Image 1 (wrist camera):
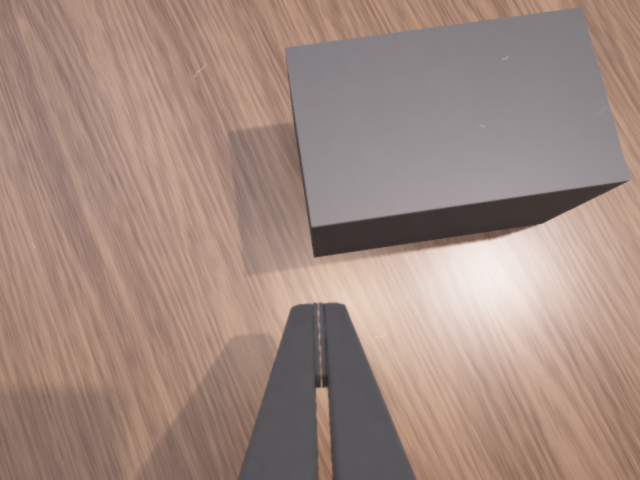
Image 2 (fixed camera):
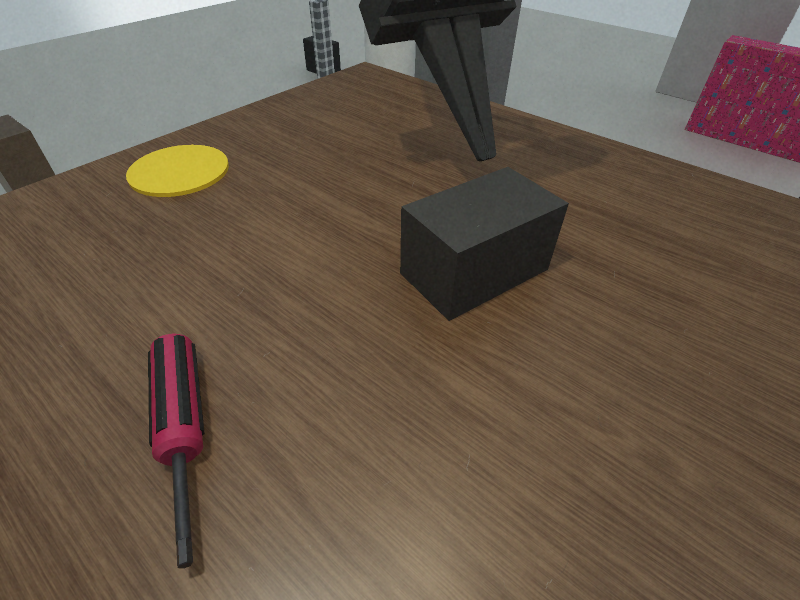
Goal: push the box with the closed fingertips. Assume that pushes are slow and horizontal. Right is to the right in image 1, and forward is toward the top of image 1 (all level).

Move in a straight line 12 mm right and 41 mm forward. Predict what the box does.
It slides, and turns clockwise by about 15° (seen from above).

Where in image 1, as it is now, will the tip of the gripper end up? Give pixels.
(359, 171)

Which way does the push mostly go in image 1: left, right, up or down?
up

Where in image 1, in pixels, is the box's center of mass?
(431, 147)

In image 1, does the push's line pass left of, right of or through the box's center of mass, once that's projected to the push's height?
Left of it

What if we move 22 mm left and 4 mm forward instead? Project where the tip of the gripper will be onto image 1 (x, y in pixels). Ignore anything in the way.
(242, 293)

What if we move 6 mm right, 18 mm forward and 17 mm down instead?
(336, 255)

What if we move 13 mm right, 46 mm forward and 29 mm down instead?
(354, 183)
